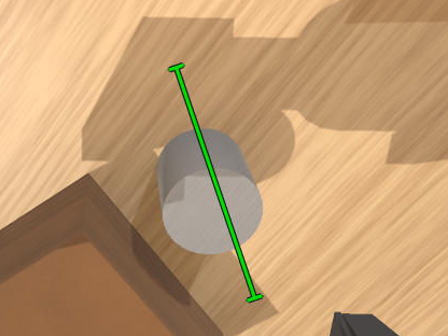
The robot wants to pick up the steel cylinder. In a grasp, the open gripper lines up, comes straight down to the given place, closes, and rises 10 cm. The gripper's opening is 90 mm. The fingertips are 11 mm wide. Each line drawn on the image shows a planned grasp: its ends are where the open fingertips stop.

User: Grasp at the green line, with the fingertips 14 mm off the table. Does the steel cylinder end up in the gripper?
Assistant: Yes
